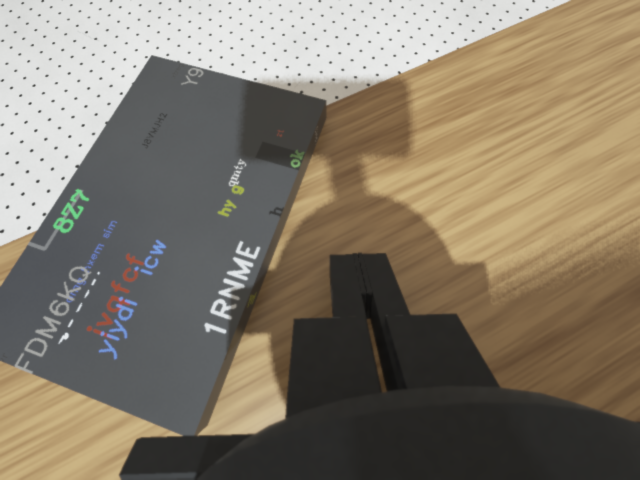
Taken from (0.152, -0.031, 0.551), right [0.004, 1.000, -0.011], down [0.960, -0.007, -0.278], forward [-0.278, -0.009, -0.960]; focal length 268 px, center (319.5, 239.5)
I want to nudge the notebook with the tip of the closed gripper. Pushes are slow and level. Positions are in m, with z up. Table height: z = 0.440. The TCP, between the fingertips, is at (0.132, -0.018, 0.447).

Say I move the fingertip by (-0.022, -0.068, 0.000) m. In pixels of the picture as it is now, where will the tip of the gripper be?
(192, 214)

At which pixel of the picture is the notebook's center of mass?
(175, 212)

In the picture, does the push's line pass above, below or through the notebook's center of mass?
Through it

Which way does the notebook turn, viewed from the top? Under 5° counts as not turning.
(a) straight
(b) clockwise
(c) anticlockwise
a
